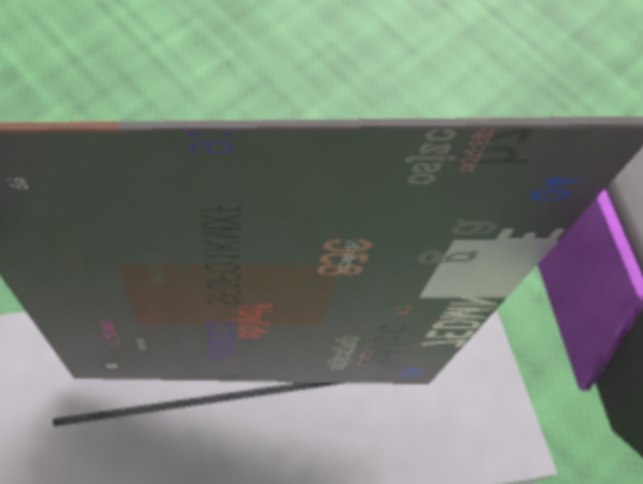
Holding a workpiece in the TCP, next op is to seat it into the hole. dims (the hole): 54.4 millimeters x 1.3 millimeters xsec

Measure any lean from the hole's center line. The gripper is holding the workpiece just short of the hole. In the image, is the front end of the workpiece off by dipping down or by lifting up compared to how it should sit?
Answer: up
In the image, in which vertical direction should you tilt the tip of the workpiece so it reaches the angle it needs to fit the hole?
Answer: Down
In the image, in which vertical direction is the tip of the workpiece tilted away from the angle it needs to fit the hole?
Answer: Up
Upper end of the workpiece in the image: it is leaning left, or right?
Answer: left
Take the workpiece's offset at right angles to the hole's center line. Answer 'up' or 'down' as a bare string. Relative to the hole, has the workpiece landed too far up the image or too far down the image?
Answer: up
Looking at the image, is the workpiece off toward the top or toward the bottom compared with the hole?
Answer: It's off toward the top of the image.
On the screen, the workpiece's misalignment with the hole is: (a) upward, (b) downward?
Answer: (a) upward
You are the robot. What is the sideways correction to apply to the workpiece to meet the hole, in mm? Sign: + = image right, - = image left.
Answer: -3 mm
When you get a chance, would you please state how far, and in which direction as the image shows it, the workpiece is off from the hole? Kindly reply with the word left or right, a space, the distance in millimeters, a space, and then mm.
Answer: right 3 mm
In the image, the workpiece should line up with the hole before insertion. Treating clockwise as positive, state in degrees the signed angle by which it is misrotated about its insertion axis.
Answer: +11°
